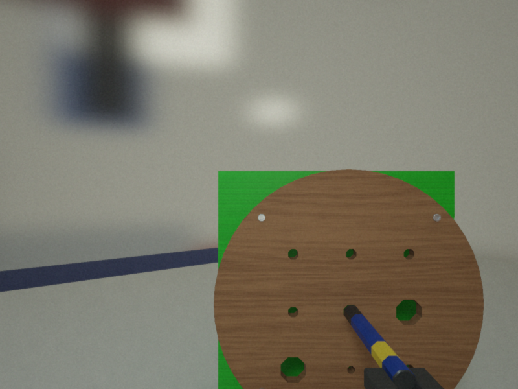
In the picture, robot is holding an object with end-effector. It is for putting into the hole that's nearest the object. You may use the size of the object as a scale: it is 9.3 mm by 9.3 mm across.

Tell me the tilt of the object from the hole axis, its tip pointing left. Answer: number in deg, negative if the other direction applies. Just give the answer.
0
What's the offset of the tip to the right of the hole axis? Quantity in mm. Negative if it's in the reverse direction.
0
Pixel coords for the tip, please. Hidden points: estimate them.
[351, 312]
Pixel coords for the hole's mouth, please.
[351, 312]
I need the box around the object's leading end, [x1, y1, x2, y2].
[344, 305, 357, 318]
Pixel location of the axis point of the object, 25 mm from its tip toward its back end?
[362, 327]
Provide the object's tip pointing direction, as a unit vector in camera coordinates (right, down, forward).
[0.00, 0.00, 1.00]
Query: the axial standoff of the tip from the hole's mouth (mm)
0
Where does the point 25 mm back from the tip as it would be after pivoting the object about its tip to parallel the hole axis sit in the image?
[362, 327]
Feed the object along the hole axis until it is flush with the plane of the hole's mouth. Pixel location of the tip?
[351, 312]
